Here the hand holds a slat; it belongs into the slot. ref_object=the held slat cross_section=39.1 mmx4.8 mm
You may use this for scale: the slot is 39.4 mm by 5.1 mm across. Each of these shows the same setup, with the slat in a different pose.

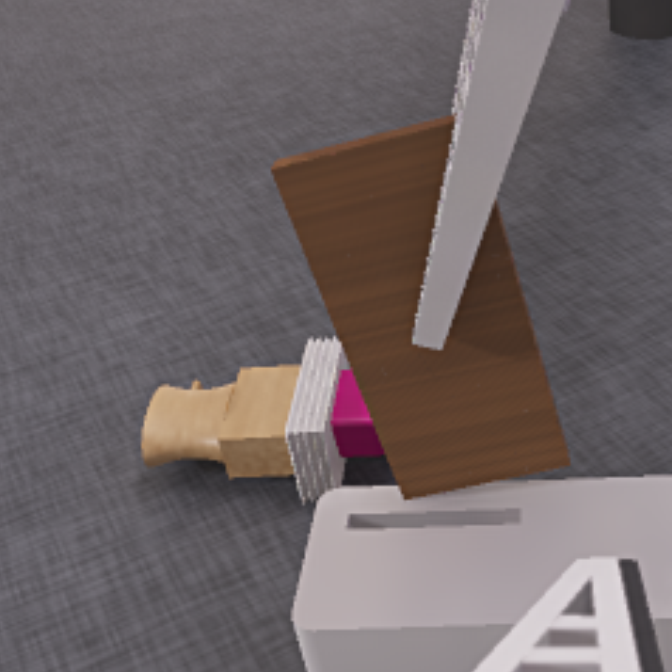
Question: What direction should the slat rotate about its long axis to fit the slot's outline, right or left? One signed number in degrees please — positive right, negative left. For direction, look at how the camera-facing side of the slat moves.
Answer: -1
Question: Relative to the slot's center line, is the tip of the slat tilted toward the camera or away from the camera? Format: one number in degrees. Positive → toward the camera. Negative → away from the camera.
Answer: +6
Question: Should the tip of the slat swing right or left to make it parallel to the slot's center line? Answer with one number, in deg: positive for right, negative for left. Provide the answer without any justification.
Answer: -11
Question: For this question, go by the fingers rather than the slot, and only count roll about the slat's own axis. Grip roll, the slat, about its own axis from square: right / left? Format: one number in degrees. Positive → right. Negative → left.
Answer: +1
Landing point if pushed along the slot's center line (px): (488, 491)

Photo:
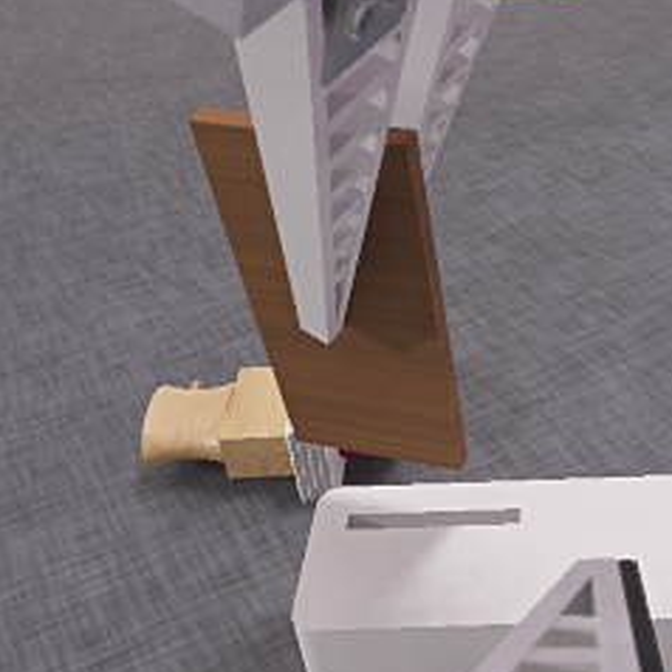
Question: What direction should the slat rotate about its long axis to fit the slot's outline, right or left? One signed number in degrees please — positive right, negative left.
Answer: +17
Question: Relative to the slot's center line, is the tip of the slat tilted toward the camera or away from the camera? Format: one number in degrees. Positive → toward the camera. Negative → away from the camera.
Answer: -9
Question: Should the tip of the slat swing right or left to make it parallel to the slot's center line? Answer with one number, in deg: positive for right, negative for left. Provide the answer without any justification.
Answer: -2
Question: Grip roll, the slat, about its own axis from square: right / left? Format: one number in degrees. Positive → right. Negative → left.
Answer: +11
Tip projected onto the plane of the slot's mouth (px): (390, 499)

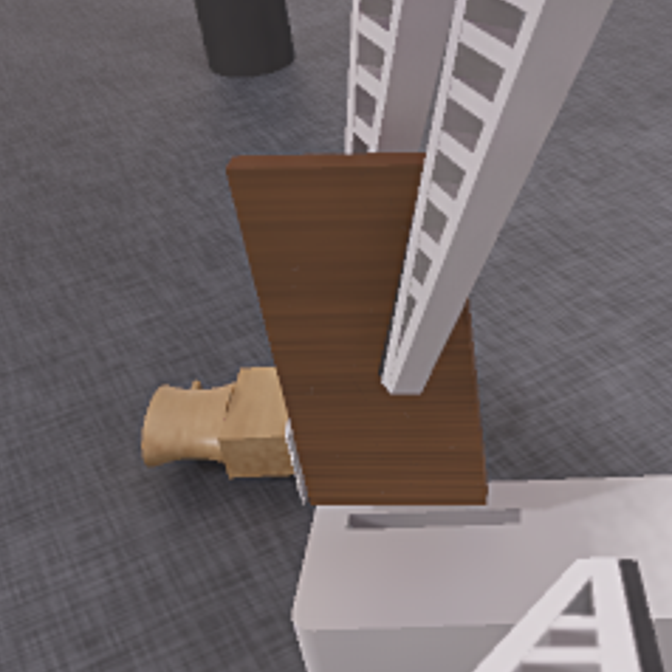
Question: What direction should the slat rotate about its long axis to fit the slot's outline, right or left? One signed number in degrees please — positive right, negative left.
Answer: +3
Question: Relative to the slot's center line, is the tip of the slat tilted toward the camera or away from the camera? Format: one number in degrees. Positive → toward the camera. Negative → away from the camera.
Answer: -2
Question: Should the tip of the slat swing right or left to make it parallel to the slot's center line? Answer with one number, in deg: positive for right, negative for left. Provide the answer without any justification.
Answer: 0
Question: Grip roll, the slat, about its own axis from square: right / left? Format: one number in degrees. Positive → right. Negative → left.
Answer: -32
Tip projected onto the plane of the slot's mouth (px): (403, 519)

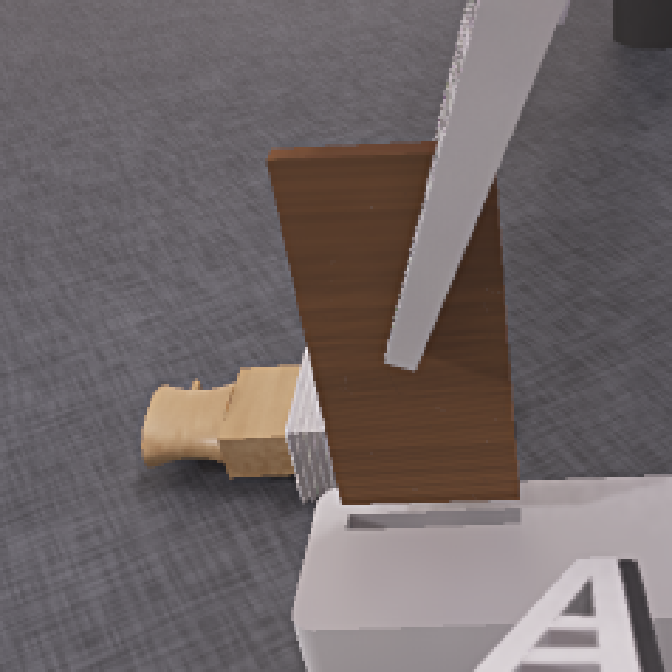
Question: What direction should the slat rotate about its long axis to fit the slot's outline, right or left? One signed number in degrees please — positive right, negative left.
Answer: 0
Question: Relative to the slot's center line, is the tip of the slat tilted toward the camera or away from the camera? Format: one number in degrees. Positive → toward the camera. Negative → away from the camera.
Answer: 0
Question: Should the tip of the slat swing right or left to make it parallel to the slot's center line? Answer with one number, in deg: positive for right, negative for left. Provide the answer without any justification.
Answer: 0
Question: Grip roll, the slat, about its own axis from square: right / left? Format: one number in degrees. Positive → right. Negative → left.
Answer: 0
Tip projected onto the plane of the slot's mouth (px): (434, 519)

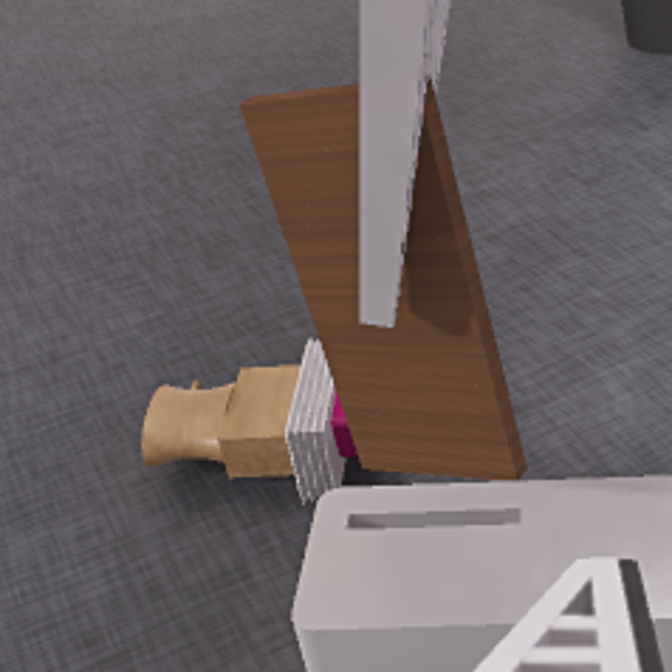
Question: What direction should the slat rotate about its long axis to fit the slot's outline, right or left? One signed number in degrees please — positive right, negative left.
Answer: +24
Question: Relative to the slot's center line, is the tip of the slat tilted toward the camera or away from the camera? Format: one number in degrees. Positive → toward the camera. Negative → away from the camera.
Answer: +10
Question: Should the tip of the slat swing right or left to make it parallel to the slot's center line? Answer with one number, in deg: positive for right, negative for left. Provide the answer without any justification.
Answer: -8
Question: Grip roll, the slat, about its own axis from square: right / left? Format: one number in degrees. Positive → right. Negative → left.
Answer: -24
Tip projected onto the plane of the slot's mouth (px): (449, 522)
